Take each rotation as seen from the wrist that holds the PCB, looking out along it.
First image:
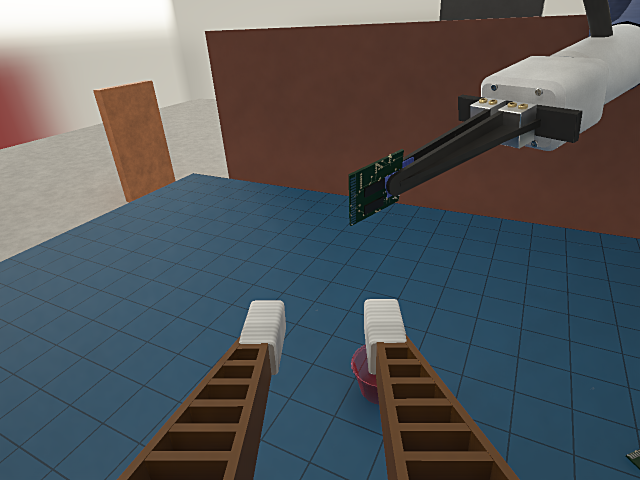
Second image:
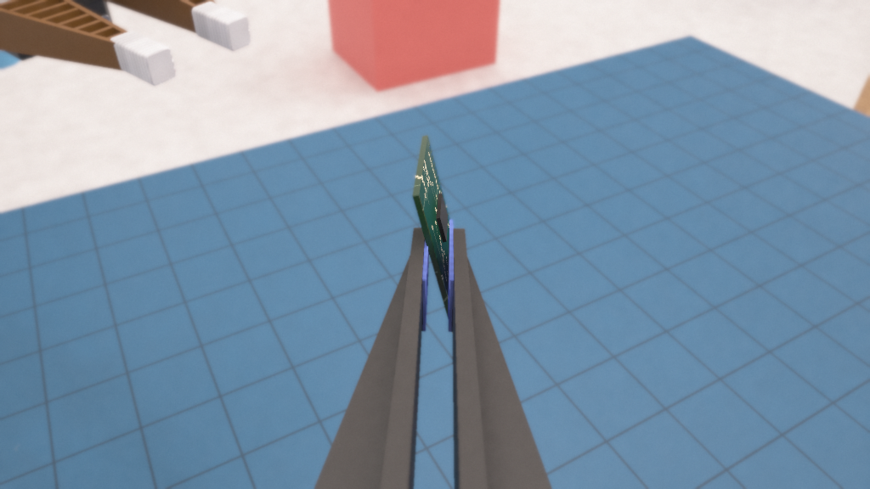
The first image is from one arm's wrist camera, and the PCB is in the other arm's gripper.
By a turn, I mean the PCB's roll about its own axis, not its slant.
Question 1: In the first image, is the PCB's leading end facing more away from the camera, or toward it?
Toward

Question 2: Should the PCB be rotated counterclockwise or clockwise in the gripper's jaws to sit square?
Clockwise

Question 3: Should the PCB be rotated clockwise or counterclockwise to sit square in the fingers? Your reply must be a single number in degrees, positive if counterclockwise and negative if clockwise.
-15
